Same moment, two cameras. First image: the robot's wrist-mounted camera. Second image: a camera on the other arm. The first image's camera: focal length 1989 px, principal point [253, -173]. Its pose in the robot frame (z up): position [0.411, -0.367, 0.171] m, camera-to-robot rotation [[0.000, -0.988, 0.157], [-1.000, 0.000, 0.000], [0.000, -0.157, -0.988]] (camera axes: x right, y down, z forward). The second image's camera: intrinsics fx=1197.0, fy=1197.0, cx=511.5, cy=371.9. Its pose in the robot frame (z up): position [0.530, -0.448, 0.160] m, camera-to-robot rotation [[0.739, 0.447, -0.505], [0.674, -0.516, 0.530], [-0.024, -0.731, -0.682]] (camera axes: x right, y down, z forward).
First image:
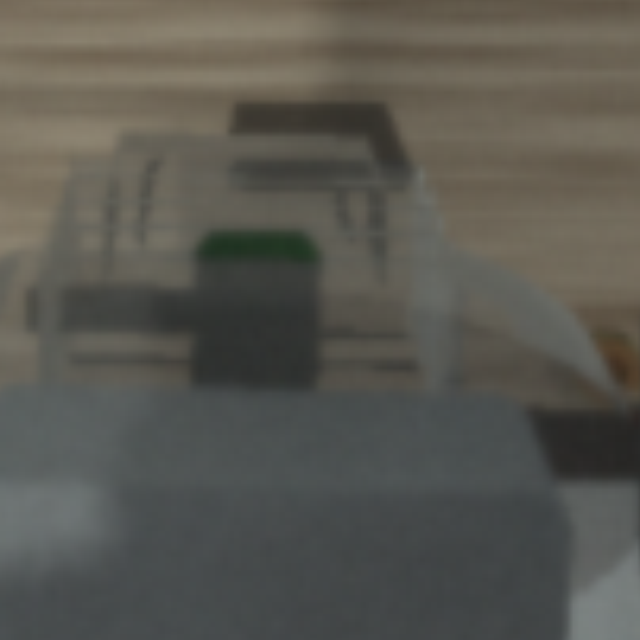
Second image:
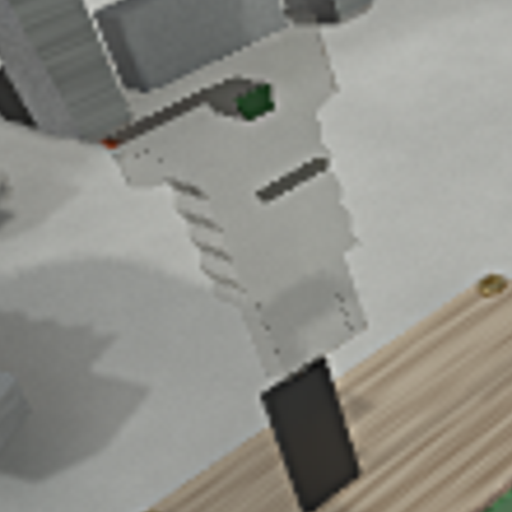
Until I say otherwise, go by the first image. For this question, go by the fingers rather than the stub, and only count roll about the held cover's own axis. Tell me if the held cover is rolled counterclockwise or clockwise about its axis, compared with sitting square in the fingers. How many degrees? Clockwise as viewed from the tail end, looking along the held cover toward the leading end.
2° clockwise
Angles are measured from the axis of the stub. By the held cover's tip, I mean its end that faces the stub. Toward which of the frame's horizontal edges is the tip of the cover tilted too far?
Toward the top edge
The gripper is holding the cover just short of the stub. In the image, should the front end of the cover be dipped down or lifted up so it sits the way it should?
down
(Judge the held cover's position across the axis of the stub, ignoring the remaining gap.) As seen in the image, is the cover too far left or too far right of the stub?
Too far left
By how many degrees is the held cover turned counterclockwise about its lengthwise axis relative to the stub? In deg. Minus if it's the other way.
-2
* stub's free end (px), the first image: [320, 175]
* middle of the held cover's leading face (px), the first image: [242, 178]
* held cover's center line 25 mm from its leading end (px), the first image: [247, 299]
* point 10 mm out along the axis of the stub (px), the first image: [325, 206]
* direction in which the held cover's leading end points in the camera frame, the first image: [-0.02, -0.09, 1.00]
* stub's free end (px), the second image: [293, 376]
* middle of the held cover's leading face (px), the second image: [317, 349]
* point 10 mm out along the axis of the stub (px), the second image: [276, 324]
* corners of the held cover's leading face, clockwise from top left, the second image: [263, 372], [346, 318], [369, 327], [286, 383]
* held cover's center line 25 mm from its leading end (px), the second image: [265, 210]
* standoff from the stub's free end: 2.0 mm
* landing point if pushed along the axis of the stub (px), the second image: [320, 359]
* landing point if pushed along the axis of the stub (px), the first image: [242, 172]
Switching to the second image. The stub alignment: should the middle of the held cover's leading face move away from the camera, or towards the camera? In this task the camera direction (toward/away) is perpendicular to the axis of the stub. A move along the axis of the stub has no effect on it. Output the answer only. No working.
towards
